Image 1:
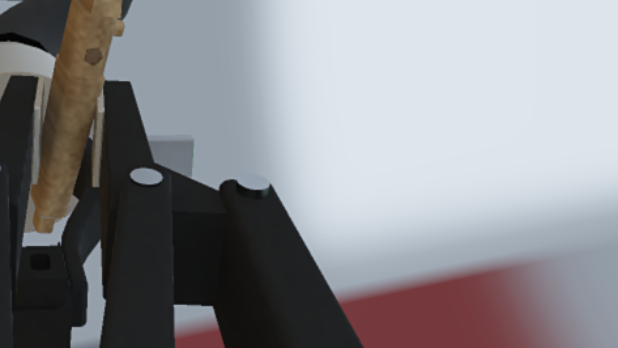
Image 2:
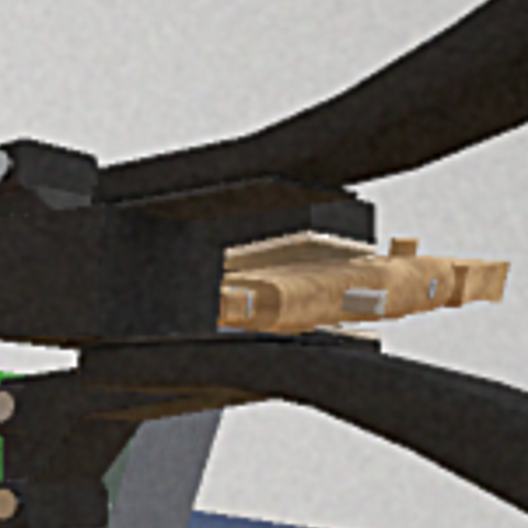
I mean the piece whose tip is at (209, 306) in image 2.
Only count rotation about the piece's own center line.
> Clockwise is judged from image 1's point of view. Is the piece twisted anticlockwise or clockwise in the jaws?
Anticlockwise
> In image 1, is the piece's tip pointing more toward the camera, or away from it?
Away
